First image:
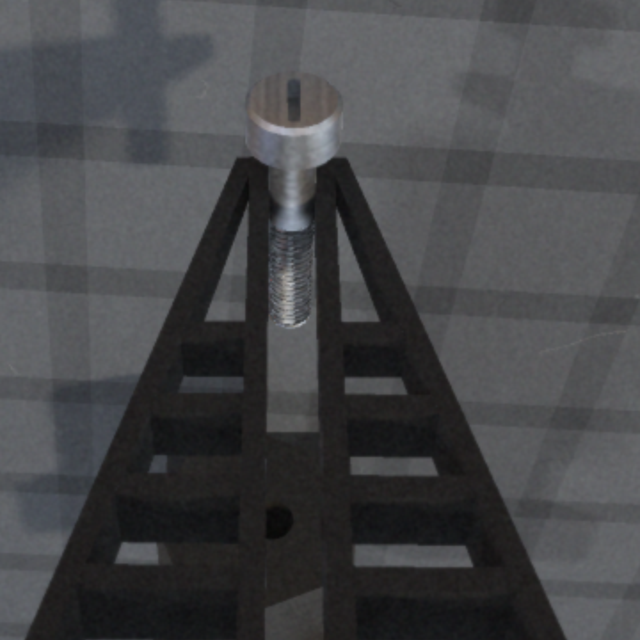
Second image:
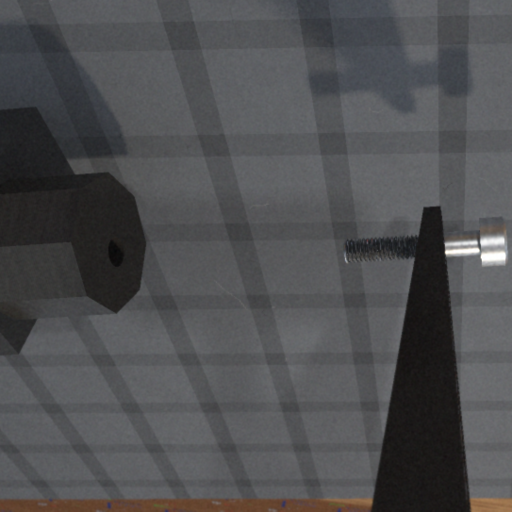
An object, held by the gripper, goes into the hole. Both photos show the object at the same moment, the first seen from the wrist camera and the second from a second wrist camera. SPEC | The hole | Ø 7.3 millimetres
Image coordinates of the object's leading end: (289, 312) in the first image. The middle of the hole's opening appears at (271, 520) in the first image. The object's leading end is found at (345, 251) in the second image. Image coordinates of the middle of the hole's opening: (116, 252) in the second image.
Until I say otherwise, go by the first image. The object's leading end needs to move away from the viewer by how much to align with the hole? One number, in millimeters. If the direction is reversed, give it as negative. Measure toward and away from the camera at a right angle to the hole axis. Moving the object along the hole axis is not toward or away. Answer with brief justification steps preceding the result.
The first image: tip at (289, 312), hole at (271, 520)
The second image: tip at (345, 251), hole at (116, 252)
Let g be the gap along the axis, d the offset away from the first image's camera, and s the offset to the right in the first image
s ≈ 2.2 mm
In the first image it looks 27.3 mm out along the axis: 0.52 g + 0.85 d - 0.01 s = 27.3
In the second image it looks 49.7 mm out along the axis: 0.88 g + 0.35 d + 0.32 s = 49.7
Solving: g = 56.7 mm, d = -2.5 mm
=> 2.5
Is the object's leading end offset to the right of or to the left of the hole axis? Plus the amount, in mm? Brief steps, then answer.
Tip at (289, 312), hole at (271, 520)
Gap along the axis ≈ 56.7 mm
Pushed straight in, it lands at (284, 535)
Its miss has a component of 13.5 px to the right
Scale that way ≈ 5.99 px/mm
Offset = 13.5 / 5.99 = 2.3 mm
=> right, 2.3 mm
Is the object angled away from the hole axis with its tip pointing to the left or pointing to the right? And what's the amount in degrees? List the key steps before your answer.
Tip at (289, 312)
30 mm back along its center line: (292, 148)
If it were straight, that would be at (292, 148)
The difference has a component of 0.0 px to the right
At about 8.36 px/mm, that's 0.0 / 8.36 = 0.0 mm
Its back end leans asin(0.0 / 30) = 0° that way
=> 0°
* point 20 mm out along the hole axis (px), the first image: (272, 451)
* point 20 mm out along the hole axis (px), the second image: (195, 246)
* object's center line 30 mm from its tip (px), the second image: (472, 242)
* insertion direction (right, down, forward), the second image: [-0.99, 0.07, 0.08]
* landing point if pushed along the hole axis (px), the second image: (116, 266)
